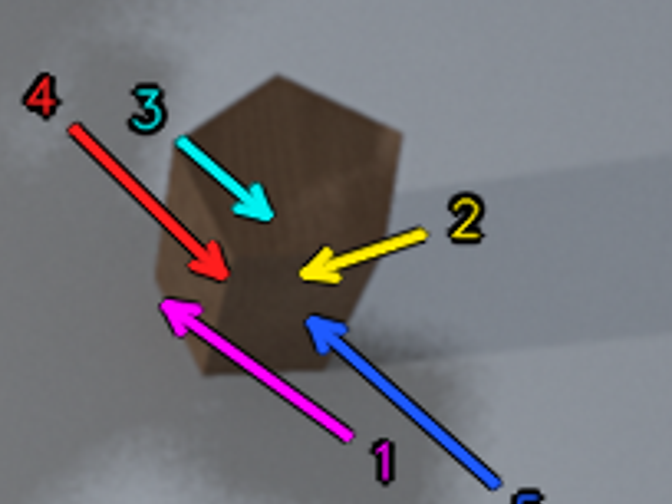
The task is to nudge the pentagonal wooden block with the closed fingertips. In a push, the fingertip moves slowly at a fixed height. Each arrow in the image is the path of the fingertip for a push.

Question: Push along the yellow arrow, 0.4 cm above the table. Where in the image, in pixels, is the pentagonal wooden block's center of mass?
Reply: [271, 241]

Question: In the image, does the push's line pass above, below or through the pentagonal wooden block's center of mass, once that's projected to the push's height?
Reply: Through it

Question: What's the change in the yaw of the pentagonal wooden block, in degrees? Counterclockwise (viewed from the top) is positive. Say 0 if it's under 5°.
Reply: 0
